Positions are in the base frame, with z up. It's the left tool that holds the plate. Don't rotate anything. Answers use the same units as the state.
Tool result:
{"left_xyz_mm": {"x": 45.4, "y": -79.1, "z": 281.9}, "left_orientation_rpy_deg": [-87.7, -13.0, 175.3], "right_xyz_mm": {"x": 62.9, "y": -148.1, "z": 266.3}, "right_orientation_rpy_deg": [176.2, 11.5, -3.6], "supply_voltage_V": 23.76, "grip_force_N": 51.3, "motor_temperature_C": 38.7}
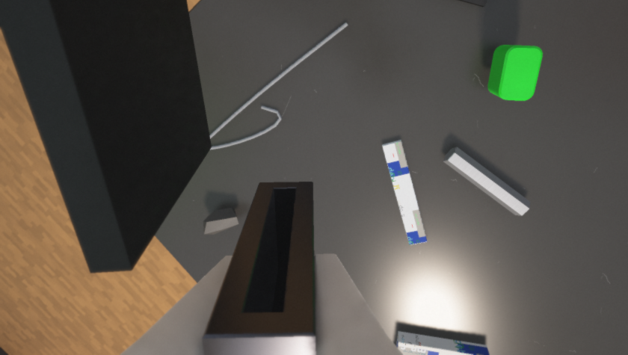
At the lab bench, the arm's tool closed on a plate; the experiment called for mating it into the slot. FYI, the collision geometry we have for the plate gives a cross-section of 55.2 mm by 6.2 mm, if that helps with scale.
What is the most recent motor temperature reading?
38.7 C

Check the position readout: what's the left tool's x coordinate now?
45.4
